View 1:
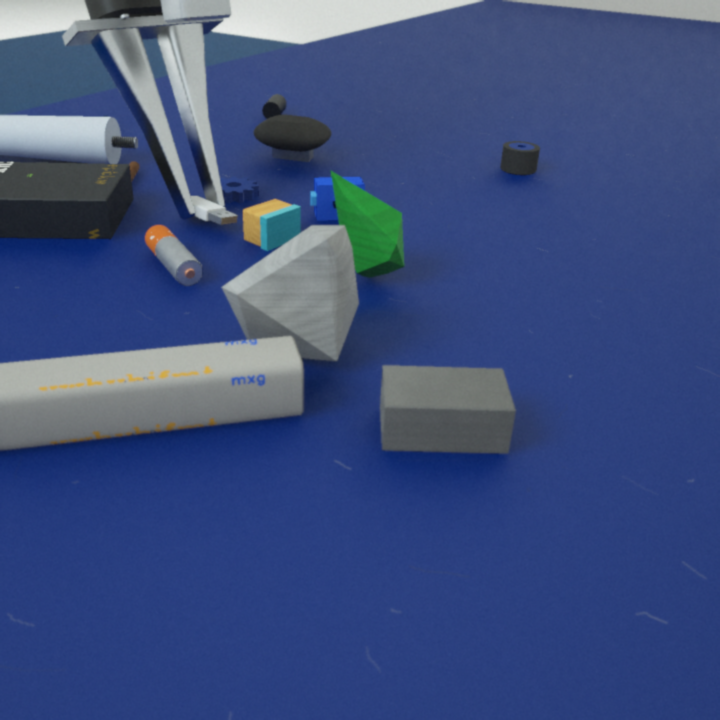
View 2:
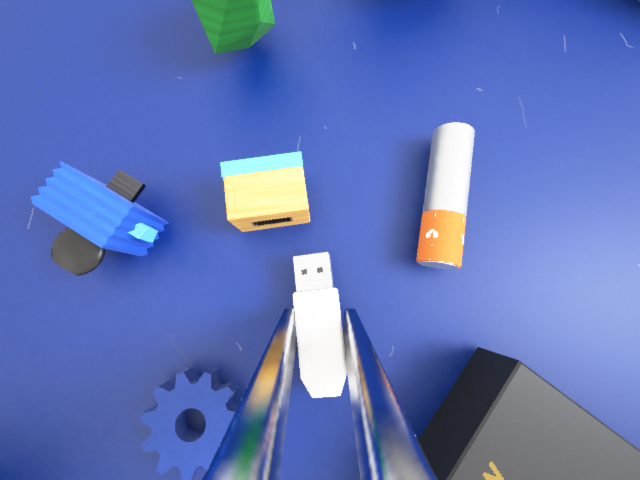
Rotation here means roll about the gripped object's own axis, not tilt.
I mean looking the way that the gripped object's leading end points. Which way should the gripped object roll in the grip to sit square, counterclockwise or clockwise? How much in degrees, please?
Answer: clockwise, 9°
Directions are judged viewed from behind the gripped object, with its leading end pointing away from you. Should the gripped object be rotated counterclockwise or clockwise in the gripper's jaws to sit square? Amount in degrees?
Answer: clockwise, 9°
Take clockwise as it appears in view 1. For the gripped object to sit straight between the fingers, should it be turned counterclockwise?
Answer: yes
